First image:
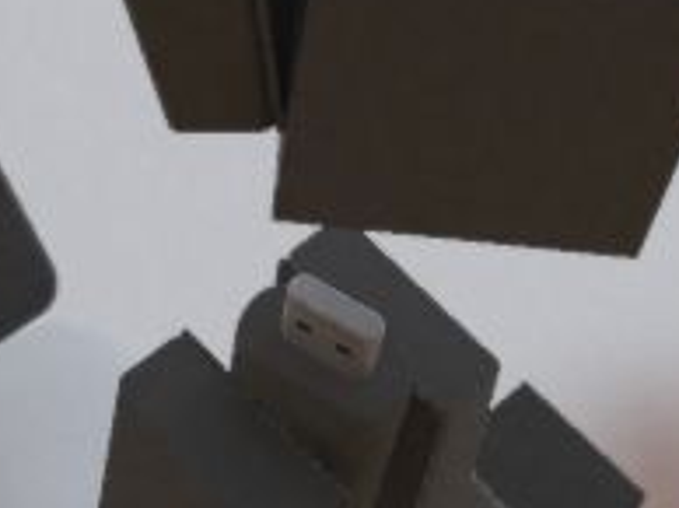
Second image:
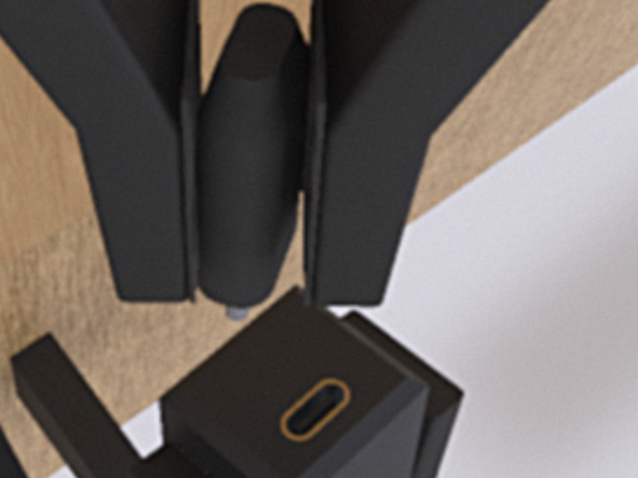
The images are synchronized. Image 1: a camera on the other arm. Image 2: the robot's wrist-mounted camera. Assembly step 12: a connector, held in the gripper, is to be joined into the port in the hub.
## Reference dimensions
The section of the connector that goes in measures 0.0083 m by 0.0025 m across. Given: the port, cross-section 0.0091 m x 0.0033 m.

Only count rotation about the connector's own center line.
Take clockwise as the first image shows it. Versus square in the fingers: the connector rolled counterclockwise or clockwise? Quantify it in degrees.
Counterclockwise, 17°
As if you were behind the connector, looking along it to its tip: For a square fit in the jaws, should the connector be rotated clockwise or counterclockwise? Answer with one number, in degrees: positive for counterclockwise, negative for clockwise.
17
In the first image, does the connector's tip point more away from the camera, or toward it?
Toward
